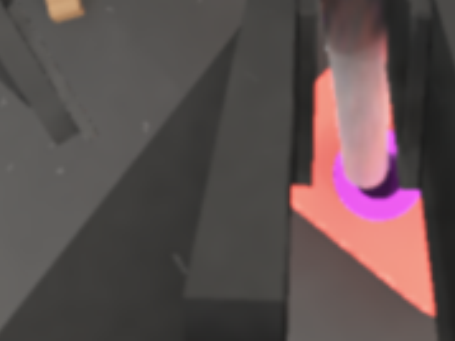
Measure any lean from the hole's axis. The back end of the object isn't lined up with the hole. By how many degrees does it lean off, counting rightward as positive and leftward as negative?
-3.8°
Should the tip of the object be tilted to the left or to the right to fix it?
The tip should be tilted to the left.
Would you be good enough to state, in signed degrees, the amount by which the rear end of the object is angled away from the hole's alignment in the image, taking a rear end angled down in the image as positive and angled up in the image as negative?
-10.5°
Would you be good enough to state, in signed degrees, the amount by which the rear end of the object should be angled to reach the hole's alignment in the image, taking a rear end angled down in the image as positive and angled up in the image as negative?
+10.5°
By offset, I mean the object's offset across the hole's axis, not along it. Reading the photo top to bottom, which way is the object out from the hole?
Toward the top
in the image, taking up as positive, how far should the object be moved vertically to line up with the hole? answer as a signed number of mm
-1 mm
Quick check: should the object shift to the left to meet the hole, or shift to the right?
It should shift to the right.
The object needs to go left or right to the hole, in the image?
Right
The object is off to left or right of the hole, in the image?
Left
